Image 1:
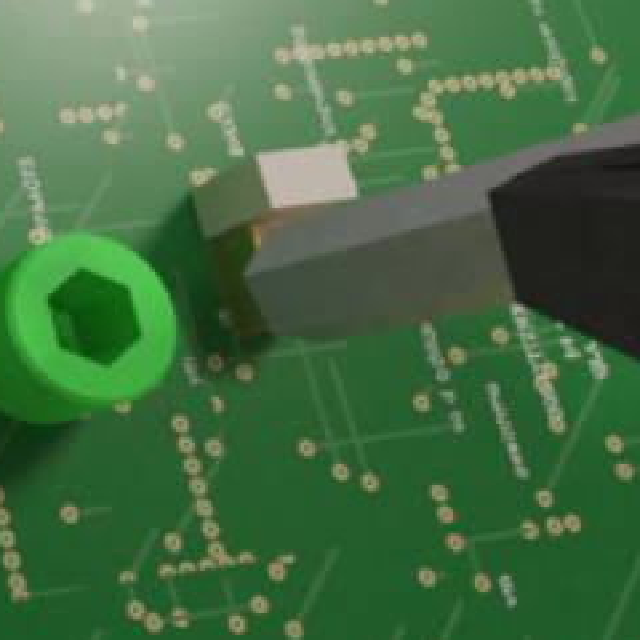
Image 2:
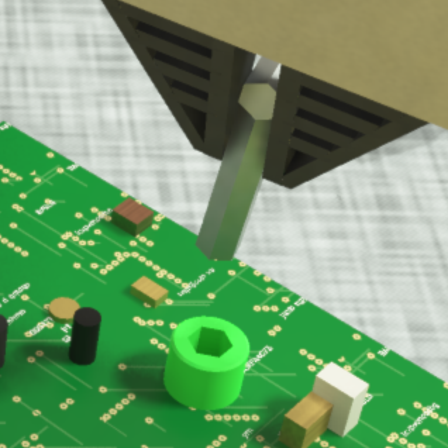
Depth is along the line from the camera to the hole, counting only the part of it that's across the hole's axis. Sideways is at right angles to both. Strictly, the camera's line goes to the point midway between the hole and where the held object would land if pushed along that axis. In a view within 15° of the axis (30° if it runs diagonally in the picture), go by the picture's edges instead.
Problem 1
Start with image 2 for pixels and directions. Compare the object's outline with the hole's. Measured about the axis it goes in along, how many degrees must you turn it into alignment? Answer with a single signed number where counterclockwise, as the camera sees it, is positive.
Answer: -16 degrees
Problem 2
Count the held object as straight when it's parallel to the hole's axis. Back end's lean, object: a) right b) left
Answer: a
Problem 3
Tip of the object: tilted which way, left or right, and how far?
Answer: 5° to the left
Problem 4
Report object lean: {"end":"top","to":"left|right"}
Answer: {"end":"top","to":"right"}
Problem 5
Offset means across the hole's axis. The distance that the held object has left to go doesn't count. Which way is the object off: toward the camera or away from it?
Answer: Toward the camera, 2.2 mm.
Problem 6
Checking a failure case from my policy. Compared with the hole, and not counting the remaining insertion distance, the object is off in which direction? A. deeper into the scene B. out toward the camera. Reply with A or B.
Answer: B
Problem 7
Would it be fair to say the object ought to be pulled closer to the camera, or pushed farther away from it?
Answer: pushed
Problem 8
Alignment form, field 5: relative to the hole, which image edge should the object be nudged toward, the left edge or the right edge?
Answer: Right edge
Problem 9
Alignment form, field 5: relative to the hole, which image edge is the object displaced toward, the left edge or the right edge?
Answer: Left edge
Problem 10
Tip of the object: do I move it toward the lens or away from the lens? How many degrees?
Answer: Toward the lens, 7°
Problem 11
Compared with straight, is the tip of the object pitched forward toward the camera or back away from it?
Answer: The tip is pitched back away from the camera.
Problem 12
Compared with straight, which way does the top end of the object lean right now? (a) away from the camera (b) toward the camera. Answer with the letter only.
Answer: b
